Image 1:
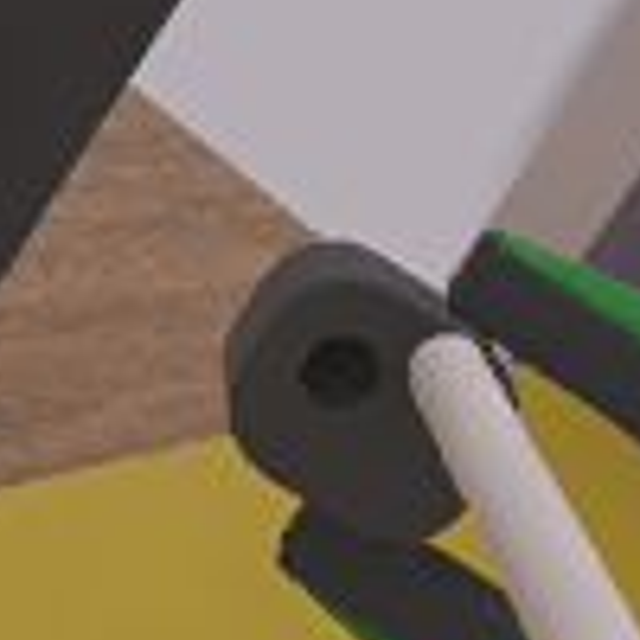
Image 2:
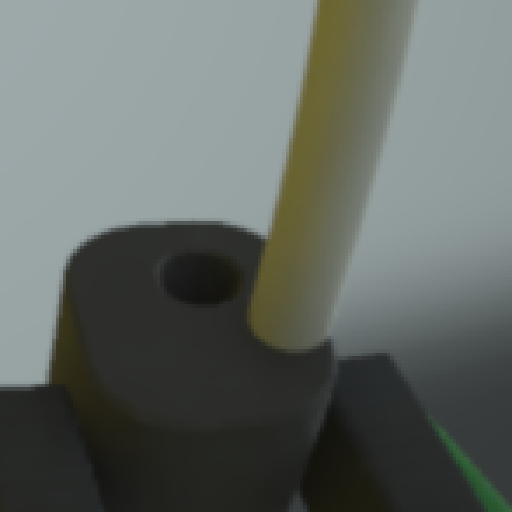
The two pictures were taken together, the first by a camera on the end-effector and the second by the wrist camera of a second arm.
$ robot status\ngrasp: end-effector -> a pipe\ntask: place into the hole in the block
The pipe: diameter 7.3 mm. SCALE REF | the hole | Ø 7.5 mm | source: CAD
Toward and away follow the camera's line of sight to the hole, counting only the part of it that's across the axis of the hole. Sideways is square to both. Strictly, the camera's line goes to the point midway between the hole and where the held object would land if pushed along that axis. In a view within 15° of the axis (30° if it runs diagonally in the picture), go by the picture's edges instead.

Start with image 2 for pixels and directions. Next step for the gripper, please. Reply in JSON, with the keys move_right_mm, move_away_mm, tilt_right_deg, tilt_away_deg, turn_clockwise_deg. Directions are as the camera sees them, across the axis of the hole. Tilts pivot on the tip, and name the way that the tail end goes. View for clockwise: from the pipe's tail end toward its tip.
{"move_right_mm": -8.6, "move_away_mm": 4.7, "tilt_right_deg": 0, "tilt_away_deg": 6, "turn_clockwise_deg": 0}
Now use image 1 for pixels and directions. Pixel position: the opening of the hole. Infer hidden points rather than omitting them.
(341, 375)
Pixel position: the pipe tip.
(446, 372)
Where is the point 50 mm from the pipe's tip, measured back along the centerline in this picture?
(562, 593)
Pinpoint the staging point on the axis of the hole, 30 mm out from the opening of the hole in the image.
(371, 463)
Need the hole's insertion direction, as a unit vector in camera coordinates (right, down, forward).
[0.04, -0.17, 0.98]
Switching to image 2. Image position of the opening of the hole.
(200, 276)
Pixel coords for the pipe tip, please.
(290, 318)
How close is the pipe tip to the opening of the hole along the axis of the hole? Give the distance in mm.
1 mm
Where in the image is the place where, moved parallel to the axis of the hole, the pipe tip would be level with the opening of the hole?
(287, 329)
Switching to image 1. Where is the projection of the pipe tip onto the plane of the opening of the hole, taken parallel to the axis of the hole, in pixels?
(444, 368)
